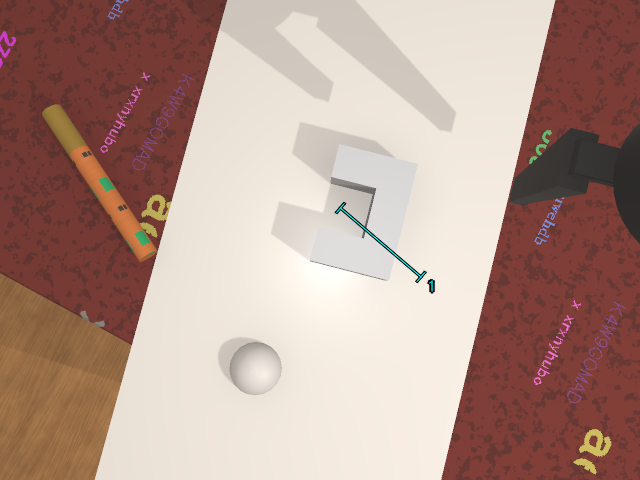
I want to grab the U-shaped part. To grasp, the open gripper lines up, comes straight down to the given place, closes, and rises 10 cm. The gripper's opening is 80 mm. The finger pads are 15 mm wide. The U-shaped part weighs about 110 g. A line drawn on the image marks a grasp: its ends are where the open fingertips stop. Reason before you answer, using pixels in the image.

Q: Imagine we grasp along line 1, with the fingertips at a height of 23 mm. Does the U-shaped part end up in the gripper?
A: Open fingertips: (340, 208) and (420, 276)
Way in: clear.
The fingers overlap it by 8 mm from their tips.
Width at the pads: 35 mm
Once gripped, the pads press on it about 15° from head-on.
Weight: about 110 g
Center of mass: (367, 215), 23 mm horizontally from the middle of where it's gripped
The pads can hold that.
Answer: Yes
